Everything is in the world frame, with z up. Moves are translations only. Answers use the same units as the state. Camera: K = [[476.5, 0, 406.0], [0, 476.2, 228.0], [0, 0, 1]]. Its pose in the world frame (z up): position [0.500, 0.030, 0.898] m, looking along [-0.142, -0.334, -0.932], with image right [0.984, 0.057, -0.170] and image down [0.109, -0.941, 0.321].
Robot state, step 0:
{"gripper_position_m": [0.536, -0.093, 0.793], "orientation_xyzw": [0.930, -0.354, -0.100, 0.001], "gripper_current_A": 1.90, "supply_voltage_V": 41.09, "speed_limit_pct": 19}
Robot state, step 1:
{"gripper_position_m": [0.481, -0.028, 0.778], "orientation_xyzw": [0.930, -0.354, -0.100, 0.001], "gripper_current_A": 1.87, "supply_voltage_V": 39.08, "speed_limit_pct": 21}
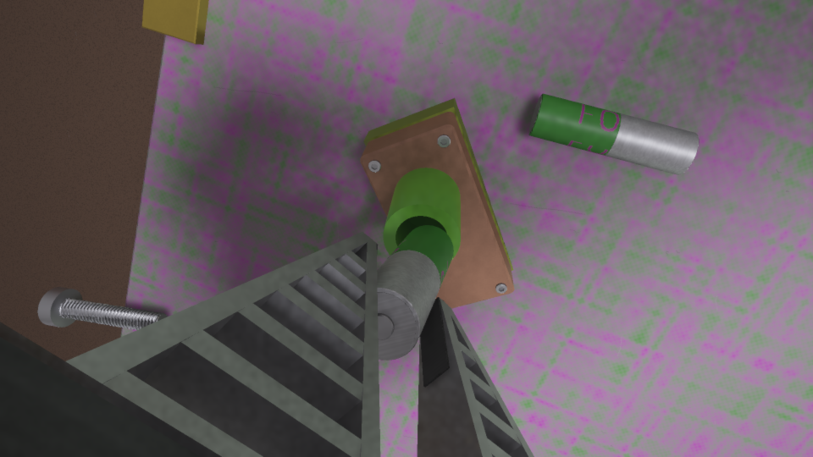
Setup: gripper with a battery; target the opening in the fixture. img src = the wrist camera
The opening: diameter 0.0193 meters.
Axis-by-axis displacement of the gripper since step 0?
[-0.055, 0.065, -0.015]

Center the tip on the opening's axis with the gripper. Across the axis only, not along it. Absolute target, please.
[0.478, -0.025, 0.779]

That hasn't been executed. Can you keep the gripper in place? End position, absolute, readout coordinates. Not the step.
[0.481, -0.028, 0.778]
